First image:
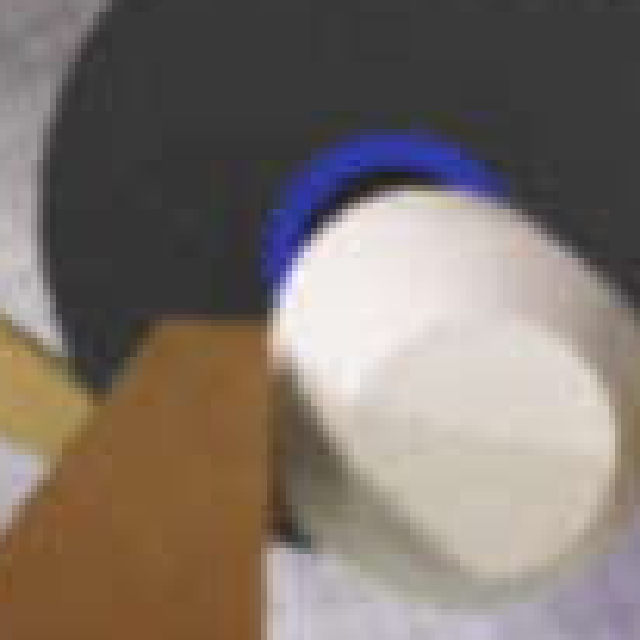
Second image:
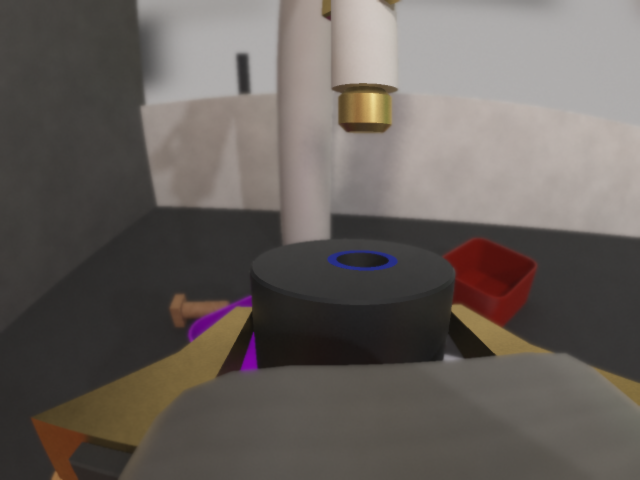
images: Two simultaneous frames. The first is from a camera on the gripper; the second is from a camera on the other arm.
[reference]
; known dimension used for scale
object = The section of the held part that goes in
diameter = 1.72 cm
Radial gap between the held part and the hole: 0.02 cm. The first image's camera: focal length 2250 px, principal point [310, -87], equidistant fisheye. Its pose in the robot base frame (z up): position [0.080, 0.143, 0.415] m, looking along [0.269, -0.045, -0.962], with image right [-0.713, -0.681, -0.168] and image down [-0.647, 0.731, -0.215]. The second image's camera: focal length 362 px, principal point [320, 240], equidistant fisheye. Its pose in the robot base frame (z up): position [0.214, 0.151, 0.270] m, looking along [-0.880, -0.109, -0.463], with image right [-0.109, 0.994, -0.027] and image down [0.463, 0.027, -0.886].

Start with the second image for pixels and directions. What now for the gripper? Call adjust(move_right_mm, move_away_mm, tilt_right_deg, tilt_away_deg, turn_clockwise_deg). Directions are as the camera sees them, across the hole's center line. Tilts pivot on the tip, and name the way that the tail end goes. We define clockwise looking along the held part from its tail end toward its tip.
adjust(0.0, 0.0, 0, 0, 0)
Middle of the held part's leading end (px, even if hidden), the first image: [419, 317]
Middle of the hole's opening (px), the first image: [391, 259]
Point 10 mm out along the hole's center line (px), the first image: [397, 270]
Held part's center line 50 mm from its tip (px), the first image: [474, 436]
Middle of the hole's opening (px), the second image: [362, 259]
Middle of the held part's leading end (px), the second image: [365, 132]
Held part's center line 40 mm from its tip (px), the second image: [363, 14]
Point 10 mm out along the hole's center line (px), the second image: [363, 230]
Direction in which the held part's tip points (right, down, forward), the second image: [0.00, 0.97, 0.24]
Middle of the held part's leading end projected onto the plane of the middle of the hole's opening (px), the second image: [362, 259]
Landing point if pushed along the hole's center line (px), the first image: [391, 258]
